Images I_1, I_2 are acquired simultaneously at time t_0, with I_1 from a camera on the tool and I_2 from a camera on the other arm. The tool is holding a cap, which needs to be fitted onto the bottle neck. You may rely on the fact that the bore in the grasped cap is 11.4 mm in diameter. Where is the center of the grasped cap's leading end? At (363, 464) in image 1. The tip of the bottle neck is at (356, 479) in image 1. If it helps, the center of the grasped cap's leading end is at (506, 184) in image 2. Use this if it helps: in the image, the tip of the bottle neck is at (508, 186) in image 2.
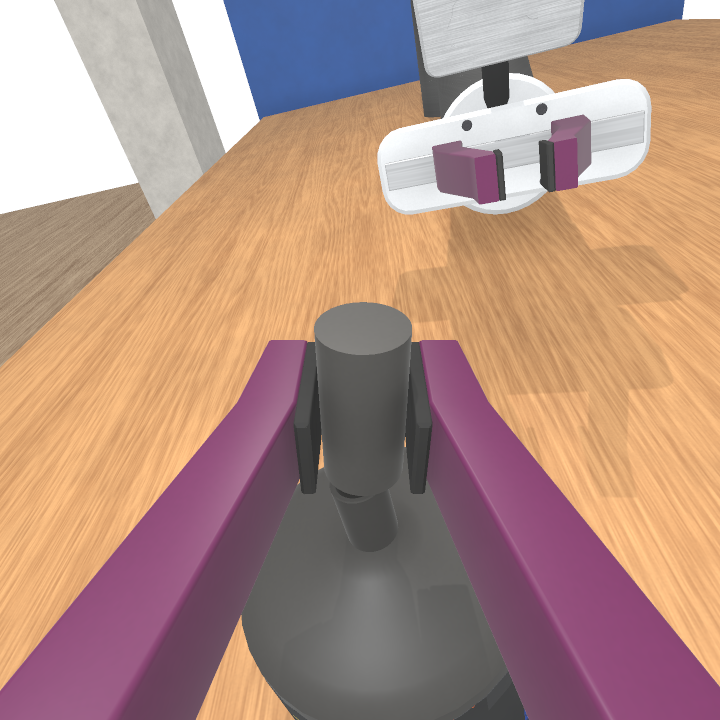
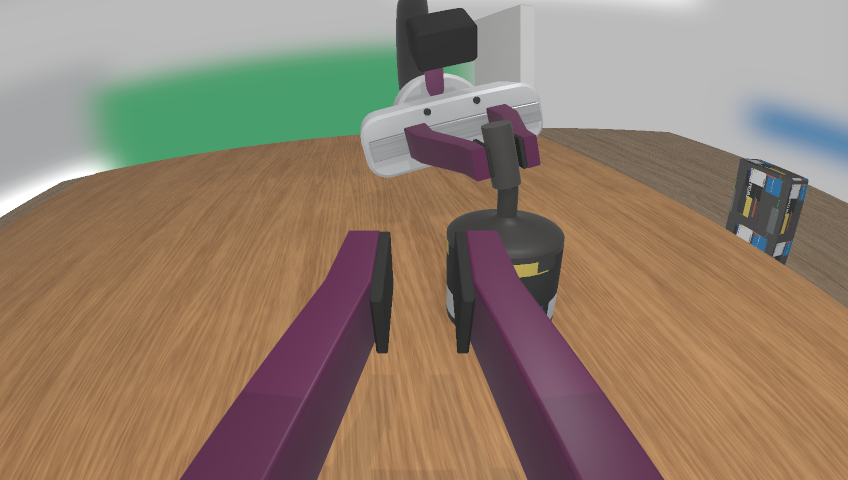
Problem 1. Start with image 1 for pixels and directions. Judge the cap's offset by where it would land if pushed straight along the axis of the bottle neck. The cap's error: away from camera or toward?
Away from the camera.
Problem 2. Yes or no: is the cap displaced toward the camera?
No
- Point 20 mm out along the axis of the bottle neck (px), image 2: (509, 145)
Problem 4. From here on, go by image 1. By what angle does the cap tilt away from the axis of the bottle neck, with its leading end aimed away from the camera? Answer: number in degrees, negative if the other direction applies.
4
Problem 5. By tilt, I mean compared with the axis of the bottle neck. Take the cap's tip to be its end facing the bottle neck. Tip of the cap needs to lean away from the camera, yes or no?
No
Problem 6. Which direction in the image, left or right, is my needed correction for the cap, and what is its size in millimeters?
Left, 1.9 mm
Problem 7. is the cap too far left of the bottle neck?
no
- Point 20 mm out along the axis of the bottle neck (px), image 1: (329, 394)
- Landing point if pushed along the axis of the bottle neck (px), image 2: (506, 187)
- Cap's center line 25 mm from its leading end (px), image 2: (497, 133)
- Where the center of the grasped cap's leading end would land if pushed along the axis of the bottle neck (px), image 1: (365, 470)
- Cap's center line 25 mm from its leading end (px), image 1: (363, 350)
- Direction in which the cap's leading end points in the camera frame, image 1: [0.00, 0.82, 0.58]
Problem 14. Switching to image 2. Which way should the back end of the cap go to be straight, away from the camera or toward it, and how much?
Away from the camera, 3 degrees.
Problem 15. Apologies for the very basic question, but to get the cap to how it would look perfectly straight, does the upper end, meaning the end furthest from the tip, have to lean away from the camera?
Yes
